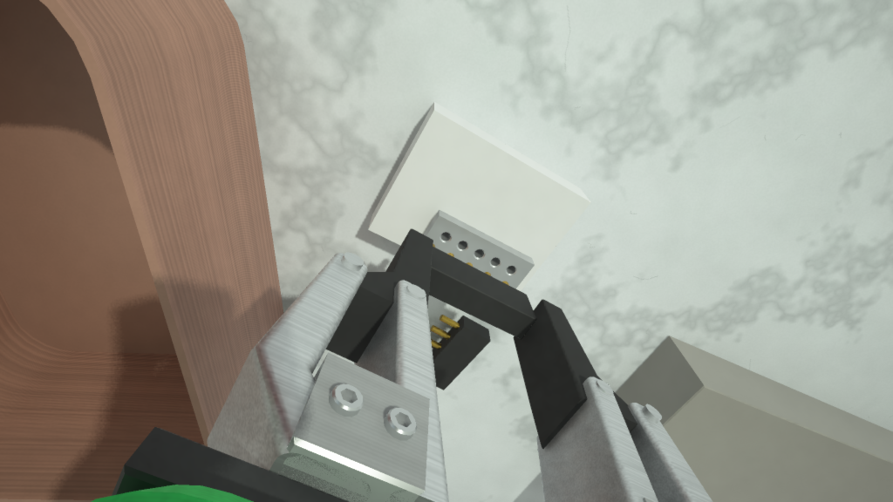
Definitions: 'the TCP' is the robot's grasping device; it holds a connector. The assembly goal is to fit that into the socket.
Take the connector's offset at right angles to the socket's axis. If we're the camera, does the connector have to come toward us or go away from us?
away from us
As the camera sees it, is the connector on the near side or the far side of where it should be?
the near side
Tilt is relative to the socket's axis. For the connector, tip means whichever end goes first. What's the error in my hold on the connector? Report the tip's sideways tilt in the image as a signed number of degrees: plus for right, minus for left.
-1.9°
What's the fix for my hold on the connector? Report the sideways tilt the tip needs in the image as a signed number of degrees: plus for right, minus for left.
1.9°
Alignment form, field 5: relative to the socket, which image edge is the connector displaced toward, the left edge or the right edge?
Left edge
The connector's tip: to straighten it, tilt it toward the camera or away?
Toward, by 5.0°.
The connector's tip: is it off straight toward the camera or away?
Away, by 5.0°.
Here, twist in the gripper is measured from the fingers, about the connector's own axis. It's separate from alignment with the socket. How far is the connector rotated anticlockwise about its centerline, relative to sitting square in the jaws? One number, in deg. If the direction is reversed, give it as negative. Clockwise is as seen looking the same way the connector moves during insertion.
0.0
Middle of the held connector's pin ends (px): (468, 266)
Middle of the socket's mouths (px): (479, 254)
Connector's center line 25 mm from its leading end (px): (475, 300)
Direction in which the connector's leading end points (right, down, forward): [-0.04, -0.41, 0.91]
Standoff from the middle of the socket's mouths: 18 mm
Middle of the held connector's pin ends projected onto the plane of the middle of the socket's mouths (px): (465, 243)
